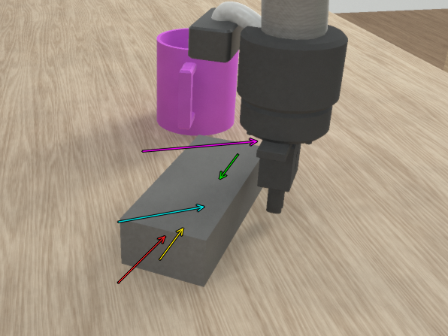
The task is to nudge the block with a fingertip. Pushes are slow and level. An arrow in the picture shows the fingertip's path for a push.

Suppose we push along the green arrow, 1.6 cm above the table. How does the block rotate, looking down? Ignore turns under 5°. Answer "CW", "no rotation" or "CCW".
no rotation

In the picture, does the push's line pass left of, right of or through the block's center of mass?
Through it

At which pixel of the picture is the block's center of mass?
[201, 200]

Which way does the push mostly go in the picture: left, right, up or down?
down
